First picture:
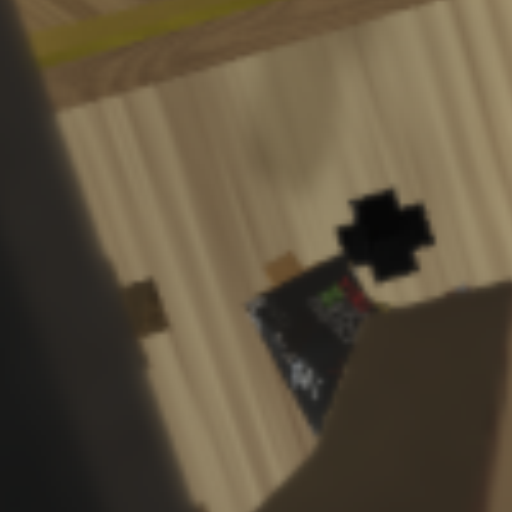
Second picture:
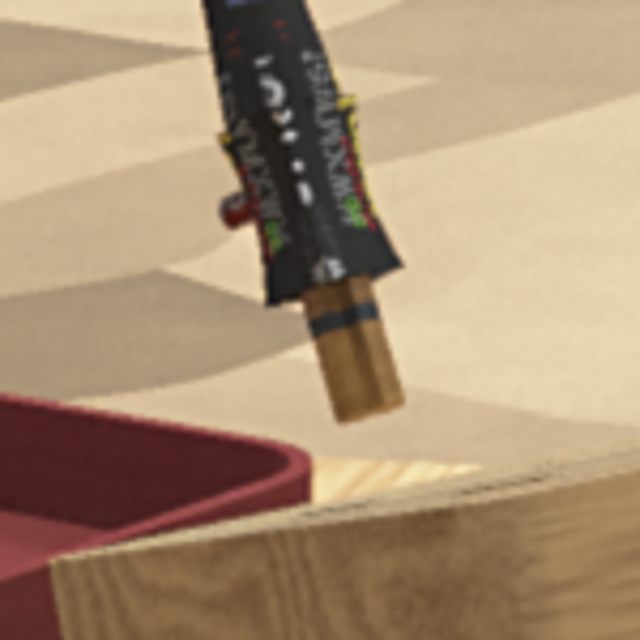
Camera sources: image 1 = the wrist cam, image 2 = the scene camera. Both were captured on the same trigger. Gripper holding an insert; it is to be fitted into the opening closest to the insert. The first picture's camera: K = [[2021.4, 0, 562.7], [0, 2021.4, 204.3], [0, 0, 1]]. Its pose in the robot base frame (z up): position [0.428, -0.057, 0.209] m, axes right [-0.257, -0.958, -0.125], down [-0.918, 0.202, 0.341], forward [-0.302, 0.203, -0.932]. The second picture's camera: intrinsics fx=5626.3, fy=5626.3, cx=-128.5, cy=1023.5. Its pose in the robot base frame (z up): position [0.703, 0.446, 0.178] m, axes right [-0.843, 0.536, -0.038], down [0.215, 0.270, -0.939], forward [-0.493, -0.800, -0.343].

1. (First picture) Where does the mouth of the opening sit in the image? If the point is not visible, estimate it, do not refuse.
[385, 236]
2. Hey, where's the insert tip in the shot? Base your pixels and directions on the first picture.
[292, 291]
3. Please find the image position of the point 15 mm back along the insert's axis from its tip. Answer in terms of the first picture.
[326, 336]
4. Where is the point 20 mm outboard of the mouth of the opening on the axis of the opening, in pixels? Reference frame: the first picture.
[399, 301]
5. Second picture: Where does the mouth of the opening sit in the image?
[335, 509]
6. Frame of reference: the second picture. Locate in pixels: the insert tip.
[371, 413]
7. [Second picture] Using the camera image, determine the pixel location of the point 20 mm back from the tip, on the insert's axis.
[316, 222]
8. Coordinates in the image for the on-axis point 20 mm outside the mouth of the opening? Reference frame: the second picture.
[300, 314]
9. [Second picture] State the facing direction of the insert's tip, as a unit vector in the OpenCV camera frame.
[0.27, 0.96, -0.05]
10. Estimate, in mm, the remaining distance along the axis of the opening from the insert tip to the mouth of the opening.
9.0 mm
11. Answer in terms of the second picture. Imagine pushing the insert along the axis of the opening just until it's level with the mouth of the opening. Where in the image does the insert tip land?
[387, 502]
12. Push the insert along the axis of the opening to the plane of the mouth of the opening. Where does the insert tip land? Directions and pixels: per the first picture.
[291, 262]
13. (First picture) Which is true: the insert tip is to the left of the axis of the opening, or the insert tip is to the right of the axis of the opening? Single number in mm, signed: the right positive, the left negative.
-9.3
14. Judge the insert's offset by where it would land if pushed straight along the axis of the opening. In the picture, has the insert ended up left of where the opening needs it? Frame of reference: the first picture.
Yes
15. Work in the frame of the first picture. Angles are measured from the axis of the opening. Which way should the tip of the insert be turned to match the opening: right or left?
Right
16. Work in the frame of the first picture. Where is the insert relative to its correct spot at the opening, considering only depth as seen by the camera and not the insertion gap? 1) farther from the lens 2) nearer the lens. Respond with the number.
1
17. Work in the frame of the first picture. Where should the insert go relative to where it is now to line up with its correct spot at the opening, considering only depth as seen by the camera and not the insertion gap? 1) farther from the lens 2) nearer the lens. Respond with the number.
2
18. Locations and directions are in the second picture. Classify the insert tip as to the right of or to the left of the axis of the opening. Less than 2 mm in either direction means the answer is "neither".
Right
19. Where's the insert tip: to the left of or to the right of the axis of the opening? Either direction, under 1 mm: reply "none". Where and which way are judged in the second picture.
Right
